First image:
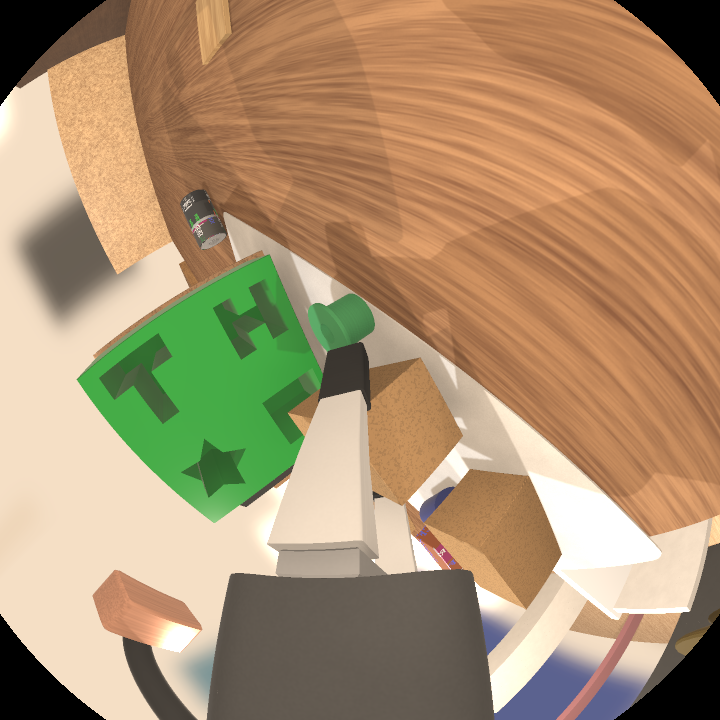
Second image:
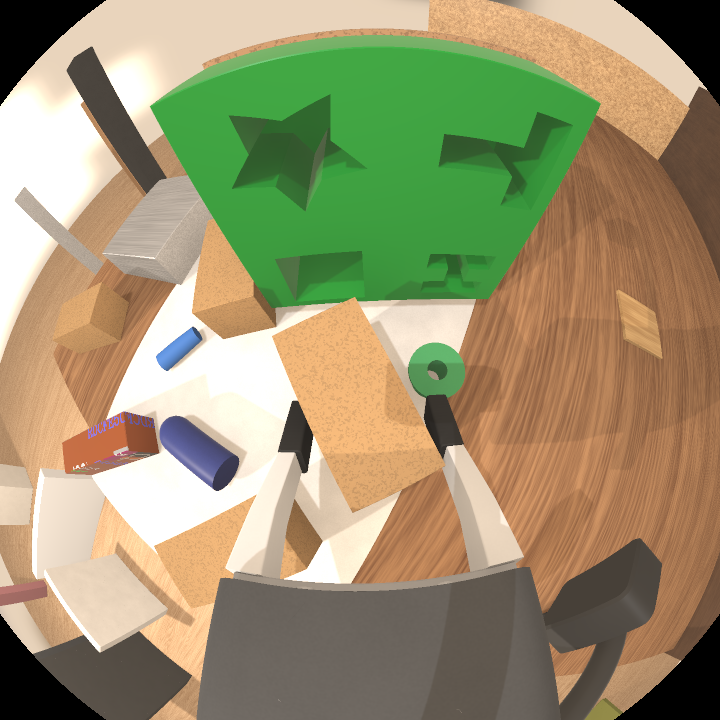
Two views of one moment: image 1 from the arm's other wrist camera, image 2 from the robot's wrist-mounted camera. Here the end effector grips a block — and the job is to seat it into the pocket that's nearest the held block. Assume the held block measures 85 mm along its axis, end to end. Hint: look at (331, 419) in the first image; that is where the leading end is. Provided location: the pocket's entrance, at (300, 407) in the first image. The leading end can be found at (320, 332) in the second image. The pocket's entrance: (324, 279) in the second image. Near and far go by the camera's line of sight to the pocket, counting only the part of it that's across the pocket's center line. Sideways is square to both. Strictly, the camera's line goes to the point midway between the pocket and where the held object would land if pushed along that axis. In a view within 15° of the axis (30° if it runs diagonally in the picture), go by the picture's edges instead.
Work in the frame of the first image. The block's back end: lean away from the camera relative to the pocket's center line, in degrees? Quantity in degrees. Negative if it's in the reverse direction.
-23

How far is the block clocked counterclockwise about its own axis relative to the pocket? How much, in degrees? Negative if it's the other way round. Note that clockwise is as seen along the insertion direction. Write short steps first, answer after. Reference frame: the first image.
Across its leading end, its midline runs from (306, 439) to (355, 400)
Matched to the pocket, that would run from (307, 439) to (354, 400)
So it's rolled about 0°
=> 0

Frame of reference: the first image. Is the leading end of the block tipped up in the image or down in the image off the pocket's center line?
Down

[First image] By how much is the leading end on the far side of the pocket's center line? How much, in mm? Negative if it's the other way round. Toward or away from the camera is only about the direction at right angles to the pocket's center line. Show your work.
The first image: leading end at (331, 419), pocket at (300, 407)
The second image: leading end at (320, 332), pocket at (324, 279)
Let g be the gap along the axis, d the offset away from the first image's camera, and s the offset downward in the first image
s ≈ -7.1 mm
In the first image it looks 20.4 mm out along the axis: 0.58 g + 0.81 d + 0.02 s = 20.4
In the second image it looks -1.0 mm across the axis (right is positive): -0.88 d - 0.47 s = -1.0
Solving: g = 28.5 mm, d = 4.9 mm
=> 4.9
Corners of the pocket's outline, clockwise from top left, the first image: (262, 403), (312, 367), (333, 411), (290, 444)
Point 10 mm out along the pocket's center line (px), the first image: (307, 413)
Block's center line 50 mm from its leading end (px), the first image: (369, 425)
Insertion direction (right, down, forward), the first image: [-0.61, -0.24, 0.75]
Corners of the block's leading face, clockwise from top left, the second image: (271, 335), (354, 296), (358, 331), (294, 361)
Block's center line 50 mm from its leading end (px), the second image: (362, 419)
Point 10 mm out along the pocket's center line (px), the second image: (323, 294)
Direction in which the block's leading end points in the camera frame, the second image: [-0.44, -0.86, 0.26]
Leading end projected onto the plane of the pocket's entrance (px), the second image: (322, 287)
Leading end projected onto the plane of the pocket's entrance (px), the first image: (311, 403)
